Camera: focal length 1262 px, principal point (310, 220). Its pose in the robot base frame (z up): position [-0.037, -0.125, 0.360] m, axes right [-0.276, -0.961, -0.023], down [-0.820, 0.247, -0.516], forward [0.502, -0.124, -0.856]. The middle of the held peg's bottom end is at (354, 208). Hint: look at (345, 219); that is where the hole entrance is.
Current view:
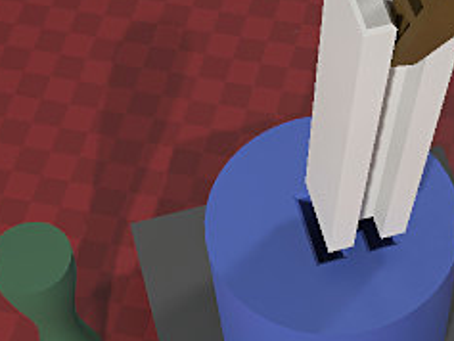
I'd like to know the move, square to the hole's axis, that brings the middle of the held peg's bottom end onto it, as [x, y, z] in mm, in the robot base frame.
[2.7, 1.5, 0.0]
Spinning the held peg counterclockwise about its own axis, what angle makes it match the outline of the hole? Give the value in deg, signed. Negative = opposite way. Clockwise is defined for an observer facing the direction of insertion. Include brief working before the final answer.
Across its tip, its midline runs from (320, 217) to (388, 199)
Matched to the hole, that would run from (319, 216) to (388, 200)
So it's rolled about 1° counterclockwise
Final answer: -1
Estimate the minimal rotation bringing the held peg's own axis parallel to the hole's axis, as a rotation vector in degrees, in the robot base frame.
[-2, 8, 0]
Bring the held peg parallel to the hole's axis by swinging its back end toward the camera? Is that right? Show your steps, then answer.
If it were straight, the held peg would be seen about 32° from end-on
It's seen about 25° from end-on
Its back end leans 32 - 25 = 7° toward the camera, so its tip points away from the camera
Final answer: no
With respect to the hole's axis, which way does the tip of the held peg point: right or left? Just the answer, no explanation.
left
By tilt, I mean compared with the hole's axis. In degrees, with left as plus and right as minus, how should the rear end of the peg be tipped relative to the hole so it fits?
+4°
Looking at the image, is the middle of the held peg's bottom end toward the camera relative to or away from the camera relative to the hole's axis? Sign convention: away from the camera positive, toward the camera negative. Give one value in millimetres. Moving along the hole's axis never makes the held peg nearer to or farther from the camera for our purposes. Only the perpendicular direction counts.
-2.2
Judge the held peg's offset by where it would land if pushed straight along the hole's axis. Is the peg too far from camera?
No
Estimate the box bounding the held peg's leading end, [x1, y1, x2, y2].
[311, 169, 397, 249]
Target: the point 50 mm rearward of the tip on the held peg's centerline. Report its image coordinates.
(373, 110)
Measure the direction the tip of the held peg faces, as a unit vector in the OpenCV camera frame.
[-0.05, 0.41, 0.91]
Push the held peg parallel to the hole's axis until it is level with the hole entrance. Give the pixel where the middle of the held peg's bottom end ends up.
(354, 226)
